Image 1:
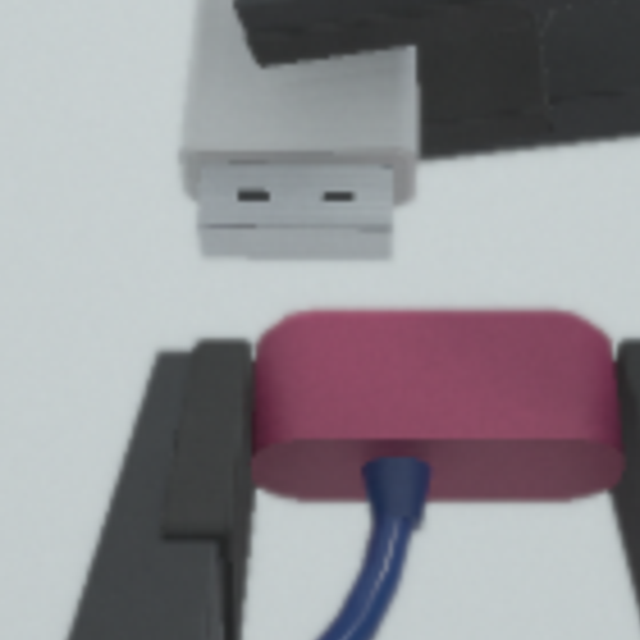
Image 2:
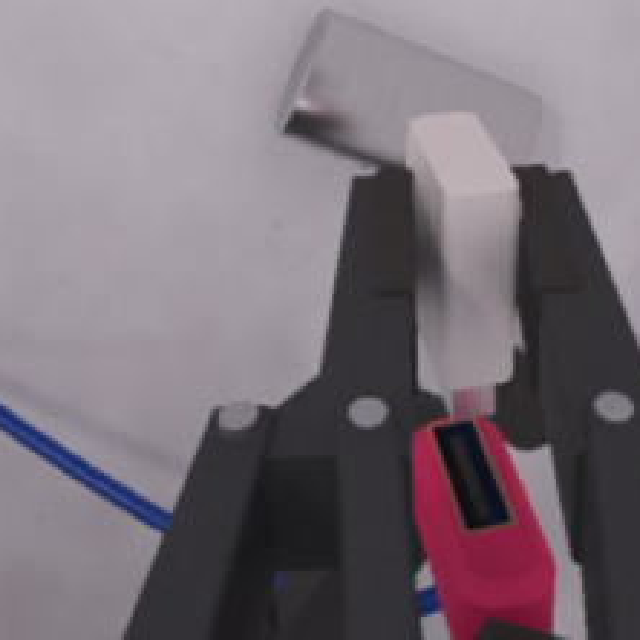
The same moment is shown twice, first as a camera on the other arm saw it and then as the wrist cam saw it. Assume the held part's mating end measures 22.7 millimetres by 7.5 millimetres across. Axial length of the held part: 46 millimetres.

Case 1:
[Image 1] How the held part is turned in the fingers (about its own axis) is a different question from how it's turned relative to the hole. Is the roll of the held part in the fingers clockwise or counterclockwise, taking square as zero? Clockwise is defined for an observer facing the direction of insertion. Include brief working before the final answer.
Across its tip, its midline runs from (198,243) to (392,246)
Square in the fingers, that would run from (202,254) to (390,234)
So it's rolled about 13° counterclockwise
=> Counterclockwise
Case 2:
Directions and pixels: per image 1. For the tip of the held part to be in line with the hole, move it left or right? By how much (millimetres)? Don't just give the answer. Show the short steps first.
Tip at (295,244), hole at (394,333)
Gap along the axis ≈ 11.6 mm
Pushed straight in, it lands at (292,335)
Its miss has a component of 101.5 px left
Scale that way ≈ 8.94 px/mm
Offset = 101.5 / 8.94 = 11.4 mm
=> Right, 11.4 mm
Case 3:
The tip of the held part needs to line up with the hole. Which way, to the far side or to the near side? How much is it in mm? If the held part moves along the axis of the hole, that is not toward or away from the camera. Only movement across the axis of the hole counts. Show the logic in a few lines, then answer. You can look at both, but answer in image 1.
Image 1: tip at (295,244), hole at (394,333)
Image 2: tip at (454,372), hole at (469,471)
Let g be the gap along the axis, d the offset away from image 1's camera, and s the offset to the right in image 1
s ≈ -11.4 mm
In image 1 it looks 10.3 mm out along the axis: 0.89 g - 0.46 d - 0.02 s = 10.3
In image 2 it looks -3.0 mm across the axis (right is positive): 0.95 d + 0.31 s = -3.0
Solving: g = 11.6 mm, d = 0.6 mm
=> Near side, 0.6 mm
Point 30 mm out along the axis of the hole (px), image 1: (391,112)
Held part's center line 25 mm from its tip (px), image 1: (303,73)
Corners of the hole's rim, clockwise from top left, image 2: (431,427), (471,419), (512,521), (466,531)
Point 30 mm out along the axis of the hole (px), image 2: (471,330)
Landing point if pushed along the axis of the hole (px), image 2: (454,423)
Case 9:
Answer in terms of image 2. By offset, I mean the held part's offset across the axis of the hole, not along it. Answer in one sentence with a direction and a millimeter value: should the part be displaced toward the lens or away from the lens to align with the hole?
It should be displaced 11.0 mm toward the lens.
